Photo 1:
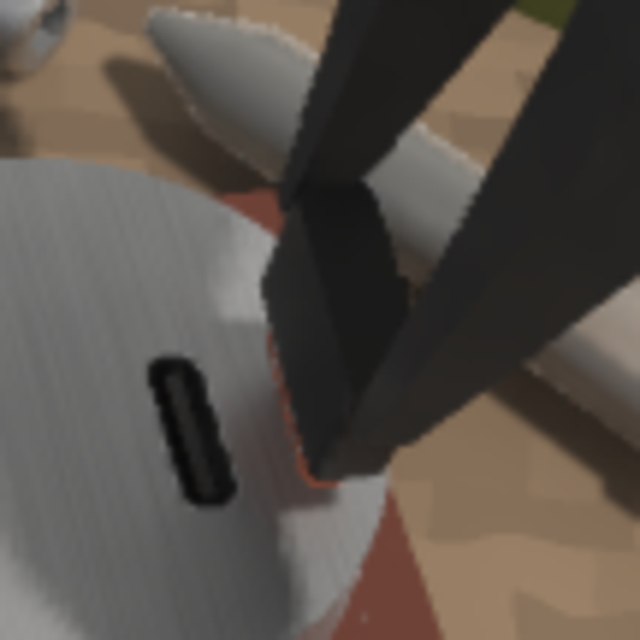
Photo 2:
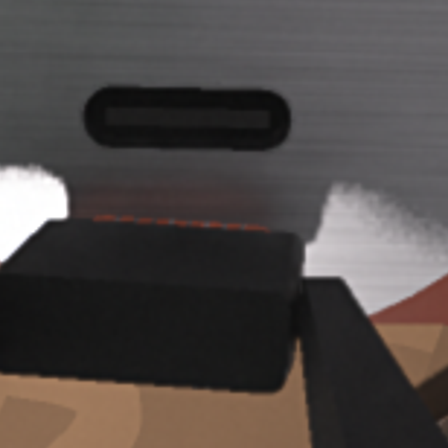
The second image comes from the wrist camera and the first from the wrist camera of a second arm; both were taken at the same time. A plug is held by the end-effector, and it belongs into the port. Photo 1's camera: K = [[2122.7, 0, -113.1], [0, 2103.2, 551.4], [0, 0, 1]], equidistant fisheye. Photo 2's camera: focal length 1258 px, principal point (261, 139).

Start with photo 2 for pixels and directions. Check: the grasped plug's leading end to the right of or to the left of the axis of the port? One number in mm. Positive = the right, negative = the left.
-1.0
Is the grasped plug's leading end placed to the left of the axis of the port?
yes
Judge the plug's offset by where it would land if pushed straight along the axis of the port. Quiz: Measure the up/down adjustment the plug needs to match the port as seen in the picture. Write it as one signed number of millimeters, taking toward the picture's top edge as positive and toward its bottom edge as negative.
+14.7 mm
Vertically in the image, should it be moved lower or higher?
Higher
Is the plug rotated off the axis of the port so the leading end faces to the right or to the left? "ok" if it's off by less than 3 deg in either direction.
right
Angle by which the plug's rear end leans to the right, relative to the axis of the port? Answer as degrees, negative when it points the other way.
-9
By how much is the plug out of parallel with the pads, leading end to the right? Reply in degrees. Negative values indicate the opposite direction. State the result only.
9
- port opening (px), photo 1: (191, 430)
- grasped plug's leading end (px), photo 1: (306, 405)
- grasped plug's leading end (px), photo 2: (180, 249)
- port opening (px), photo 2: (187, 118)
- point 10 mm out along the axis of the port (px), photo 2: (189, 133)
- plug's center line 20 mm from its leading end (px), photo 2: (153, 300)
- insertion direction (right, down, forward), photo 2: [-0.08, -0.18, 0.98]
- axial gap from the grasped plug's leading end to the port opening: 3.0 mm
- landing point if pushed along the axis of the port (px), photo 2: (180, 242)
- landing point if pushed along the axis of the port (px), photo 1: (302, 419)
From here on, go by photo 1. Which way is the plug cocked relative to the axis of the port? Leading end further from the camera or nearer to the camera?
further
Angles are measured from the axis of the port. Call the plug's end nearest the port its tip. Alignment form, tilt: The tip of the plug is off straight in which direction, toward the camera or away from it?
The tip is off straight by 8° away from the camera.
